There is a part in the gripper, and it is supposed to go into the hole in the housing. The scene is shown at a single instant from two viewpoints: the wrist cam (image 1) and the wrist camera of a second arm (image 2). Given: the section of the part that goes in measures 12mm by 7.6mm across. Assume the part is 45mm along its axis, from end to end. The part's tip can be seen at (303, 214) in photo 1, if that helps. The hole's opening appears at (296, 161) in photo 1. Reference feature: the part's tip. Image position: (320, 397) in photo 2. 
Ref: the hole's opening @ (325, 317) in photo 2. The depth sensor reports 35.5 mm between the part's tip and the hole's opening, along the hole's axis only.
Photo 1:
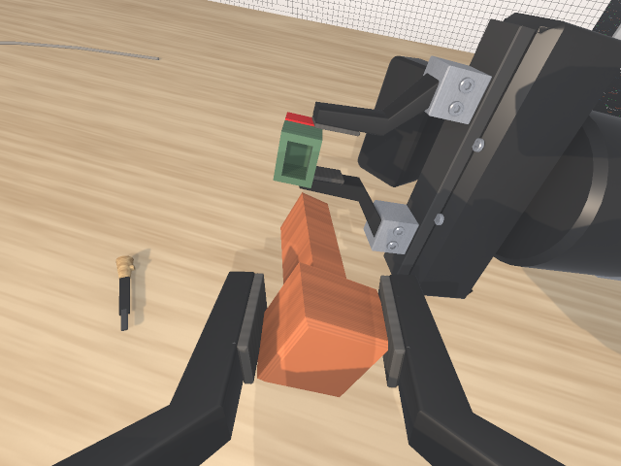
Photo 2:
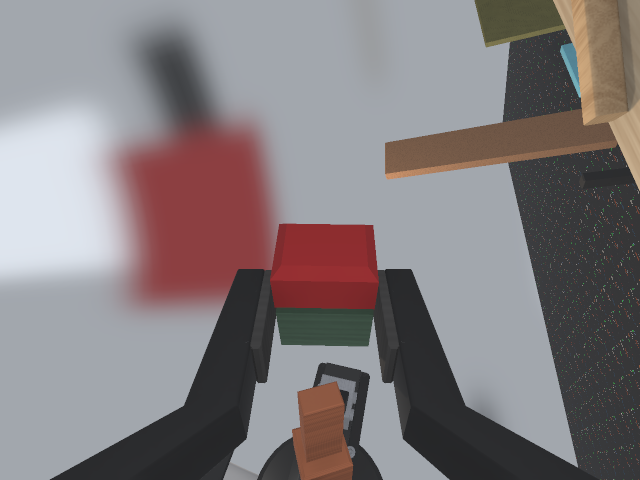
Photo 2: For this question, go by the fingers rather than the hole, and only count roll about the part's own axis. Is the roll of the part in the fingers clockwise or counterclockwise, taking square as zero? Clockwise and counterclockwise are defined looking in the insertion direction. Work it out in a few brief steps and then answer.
Across its leading end, its midline runs from (301, 402) to (338, 392)
Square in the fingers, that would run from (302, 392) to (339, 401)
So it's rolled about 30° clockwise
Final answer: clockwise
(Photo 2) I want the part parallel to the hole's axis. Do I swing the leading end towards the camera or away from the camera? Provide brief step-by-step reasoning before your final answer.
Leading end at (320, 397)
30 mm back along its center line: (321, 444)
If it were straight, that would be at (321, 431)
The difference has a component of 13.2 px towards the camera
At about 3.23 px/mm, that's 13.2 / 3.23 = 4.1 mm
Its back end leans asin(4.1 / 30) = 8° that way, so its leading end points away from the camera
Final answer: towards
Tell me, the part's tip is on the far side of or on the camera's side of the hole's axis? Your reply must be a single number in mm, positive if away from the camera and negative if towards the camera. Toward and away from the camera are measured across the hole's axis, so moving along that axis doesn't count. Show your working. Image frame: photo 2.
Photo 2: leading end at (320, 397), hole at (325, 317)
Photo 1: leading end at (303, 214), hole at (296, 161)
Let g be the gap along the axis, d the offset away from photo 2's camera, and s the offset to the right in photo 2
s ≈ -1.6 mm
In photo 2 it looks 22.3 mm out along the axis: 0.53 g - 0.85 d - 0.01 s = 22.3
In photo 1 it looks 4.1 mm across the axis (right is positive): -1.0 d - 0.08 s = 4.1
Solving: g = 35.7 mm, d = -4.0 mm
Final answer: -4.0
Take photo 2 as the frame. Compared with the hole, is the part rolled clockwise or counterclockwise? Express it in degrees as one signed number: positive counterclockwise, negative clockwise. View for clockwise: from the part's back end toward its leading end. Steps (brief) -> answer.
Across its leading end, its midline runs from (301, 402) to (338, 392)
Matched to the hole, that would run from (301, 396) to (339, 397)
So it's rolled about 18° clockwise
Final answer: -18
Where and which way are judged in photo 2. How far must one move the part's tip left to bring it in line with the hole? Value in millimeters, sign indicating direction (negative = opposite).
-1.6
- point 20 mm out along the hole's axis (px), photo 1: (292, 188)
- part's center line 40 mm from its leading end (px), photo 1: (322, 341)
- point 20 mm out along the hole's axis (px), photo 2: (325, 358)
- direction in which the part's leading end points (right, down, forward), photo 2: [0.00, -0.80, -0.61]
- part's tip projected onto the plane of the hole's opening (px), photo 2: (318, 332)
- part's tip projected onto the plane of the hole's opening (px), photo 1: (308, 159)
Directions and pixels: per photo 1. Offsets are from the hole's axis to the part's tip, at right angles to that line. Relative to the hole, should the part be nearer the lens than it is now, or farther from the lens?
Farther
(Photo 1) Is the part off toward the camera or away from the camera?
toward the camera
